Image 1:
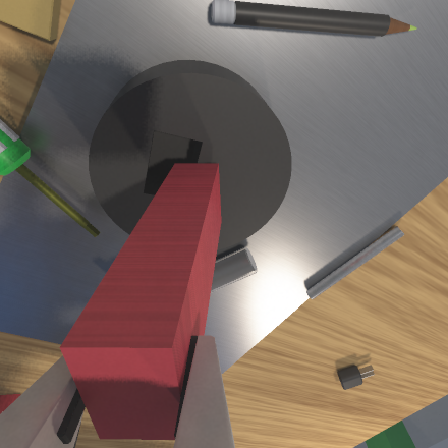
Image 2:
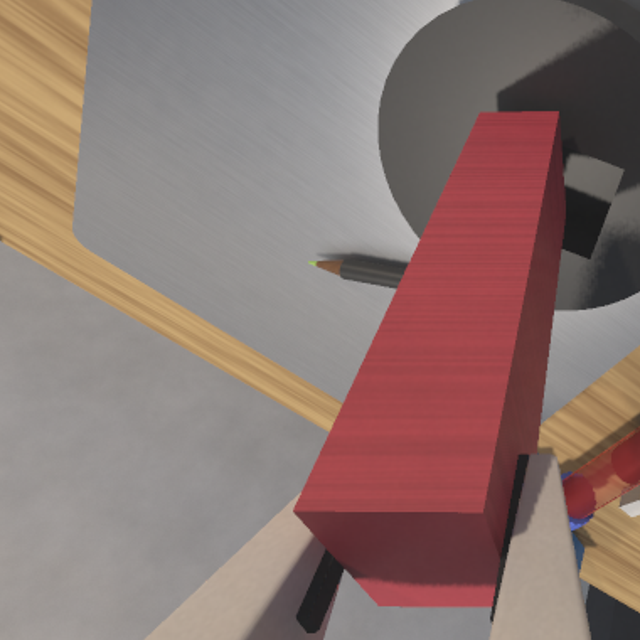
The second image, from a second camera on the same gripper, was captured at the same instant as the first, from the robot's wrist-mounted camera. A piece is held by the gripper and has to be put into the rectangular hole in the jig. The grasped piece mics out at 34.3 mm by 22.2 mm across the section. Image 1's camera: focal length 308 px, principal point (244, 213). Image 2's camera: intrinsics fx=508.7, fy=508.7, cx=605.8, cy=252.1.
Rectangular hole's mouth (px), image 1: (171, 168)
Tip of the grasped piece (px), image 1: (199, 194)
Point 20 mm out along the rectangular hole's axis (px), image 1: (170, 188)
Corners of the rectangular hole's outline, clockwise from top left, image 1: (153, 130), (202, 141), (187, 201), (143, 193)
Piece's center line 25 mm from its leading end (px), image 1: (191, 216)
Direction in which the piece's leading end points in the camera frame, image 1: [0.01, -0.48, 0.88]
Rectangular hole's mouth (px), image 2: (571, 204)
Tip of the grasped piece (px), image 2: (526, 165)
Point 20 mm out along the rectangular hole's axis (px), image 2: (555, 235)
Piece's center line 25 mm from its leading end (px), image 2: (513, 213)
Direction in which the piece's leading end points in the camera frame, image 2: [0.01, -0.64, 0.77]
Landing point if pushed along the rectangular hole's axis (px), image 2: (530, 160)
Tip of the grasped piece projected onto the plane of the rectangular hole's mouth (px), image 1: (199, 190)
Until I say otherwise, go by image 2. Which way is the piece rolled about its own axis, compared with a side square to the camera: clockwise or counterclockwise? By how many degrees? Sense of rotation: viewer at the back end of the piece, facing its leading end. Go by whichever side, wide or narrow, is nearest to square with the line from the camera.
Counterclockwise, 19°
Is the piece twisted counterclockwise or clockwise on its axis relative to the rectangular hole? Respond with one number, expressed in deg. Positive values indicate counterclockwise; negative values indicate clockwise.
18
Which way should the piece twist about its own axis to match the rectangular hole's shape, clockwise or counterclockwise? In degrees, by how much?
Clockwise, 18°
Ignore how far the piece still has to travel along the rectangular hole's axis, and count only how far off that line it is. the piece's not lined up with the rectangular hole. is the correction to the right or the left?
to the right
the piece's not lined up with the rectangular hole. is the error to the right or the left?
to the left
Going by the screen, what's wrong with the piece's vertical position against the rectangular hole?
It's high
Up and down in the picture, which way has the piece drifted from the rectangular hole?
Up
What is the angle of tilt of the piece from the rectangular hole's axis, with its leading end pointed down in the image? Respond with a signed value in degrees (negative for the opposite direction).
-7
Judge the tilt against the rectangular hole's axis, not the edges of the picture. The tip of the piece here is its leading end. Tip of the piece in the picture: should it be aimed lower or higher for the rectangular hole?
lower
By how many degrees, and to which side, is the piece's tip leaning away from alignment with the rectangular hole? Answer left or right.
10 degrees, left
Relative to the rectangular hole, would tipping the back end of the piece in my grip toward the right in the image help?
No
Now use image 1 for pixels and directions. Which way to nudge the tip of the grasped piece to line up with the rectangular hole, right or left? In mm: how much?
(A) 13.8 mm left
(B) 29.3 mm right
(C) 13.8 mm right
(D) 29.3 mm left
A
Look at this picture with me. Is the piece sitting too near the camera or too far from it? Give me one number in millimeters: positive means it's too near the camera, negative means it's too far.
-12.9 mm
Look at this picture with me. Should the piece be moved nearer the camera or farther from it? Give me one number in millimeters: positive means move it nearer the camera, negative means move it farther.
+12.9 mm
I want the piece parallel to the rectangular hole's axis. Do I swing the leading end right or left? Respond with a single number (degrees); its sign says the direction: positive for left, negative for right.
11
